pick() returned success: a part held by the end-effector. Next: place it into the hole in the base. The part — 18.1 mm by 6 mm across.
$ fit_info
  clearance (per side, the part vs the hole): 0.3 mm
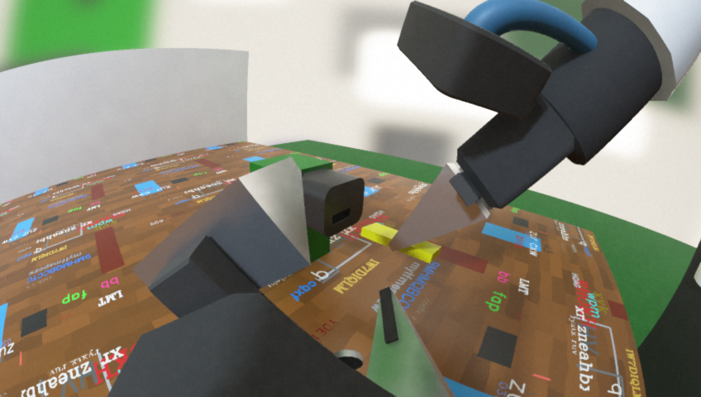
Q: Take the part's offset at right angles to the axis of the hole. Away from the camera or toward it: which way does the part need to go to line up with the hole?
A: toward
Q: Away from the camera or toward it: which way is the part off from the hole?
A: away
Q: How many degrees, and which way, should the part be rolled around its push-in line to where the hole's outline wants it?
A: 9° counterclockwise.
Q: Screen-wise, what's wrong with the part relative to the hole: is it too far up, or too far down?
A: It's too far down on the screen.
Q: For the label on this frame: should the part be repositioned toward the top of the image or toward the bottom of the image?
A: Top
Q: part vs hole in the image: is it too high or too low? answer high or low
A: low
